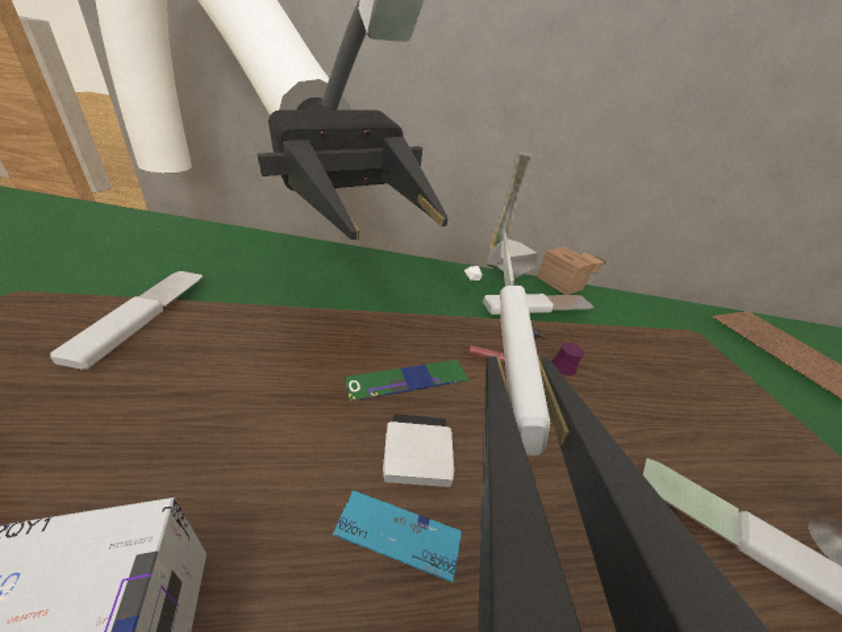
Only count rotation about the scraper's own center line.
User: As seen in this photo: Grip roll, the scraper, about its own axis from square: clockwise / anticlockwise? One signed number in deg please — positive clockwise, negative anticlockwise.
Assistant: -9
